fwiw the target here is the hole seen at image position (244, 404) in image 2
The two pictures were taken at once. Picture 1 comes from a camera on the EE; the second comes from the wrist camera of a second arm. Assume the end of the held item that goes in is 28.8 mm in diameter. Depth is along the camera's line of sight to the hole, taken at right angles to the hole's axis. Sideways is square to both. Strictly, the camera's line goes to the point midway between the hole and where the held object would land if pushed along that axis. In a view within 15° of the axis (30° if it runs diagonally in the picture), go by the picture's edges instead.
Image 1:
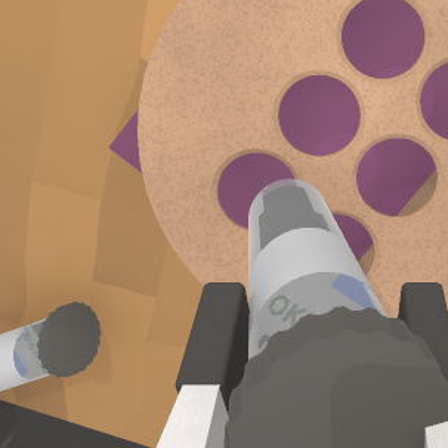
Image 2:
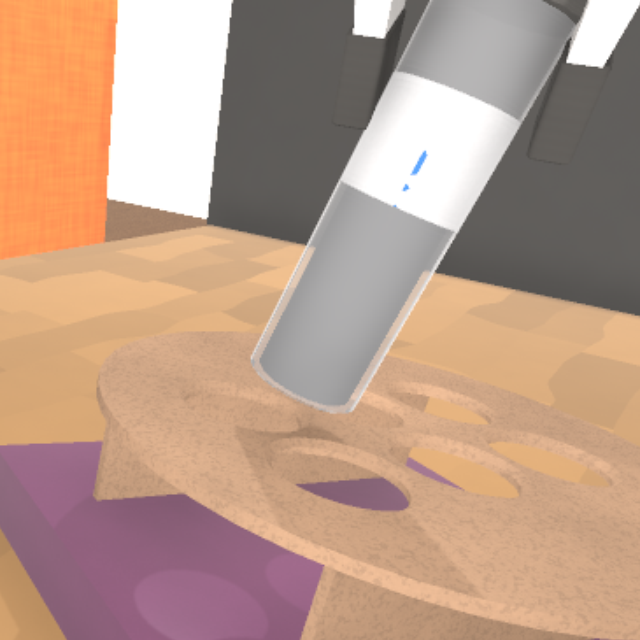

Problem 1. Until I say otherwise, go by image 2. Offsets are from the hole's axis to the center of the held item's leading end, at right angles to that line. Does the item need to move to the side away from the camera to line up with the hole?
Yes

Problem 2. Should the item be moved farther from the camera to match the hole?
Yes

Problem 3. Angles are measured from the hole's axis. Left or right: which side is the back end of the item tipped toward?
Right

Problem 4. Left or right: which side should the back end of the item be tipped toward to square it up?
Left

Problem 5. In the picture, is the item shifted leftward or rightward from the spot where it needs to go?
It's shifted rightward.

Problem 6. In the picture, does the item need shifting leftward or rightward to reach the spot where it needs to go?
It needs shifting leftward.
